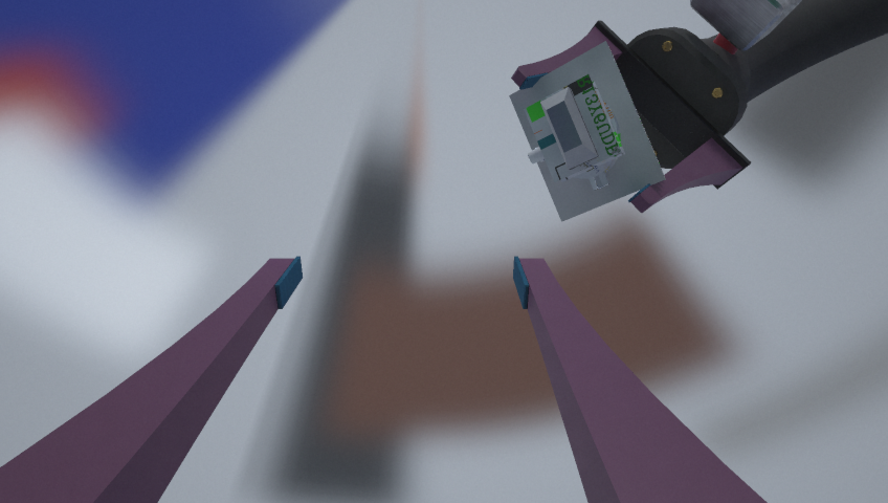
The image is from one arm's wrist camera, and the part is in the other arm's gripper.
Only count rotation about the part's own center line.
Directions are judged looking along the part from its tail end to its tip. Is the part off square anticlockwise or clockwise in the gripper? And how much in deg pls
Anticlockwise, 20 degrees
